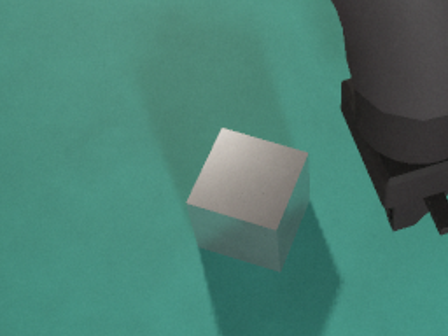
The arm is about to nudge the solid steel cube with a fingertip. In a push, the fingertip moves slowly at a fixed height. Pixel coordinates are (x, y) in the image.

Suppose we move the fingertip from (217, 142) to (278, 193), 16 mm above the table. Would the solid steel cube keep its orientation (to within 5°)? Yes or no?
No
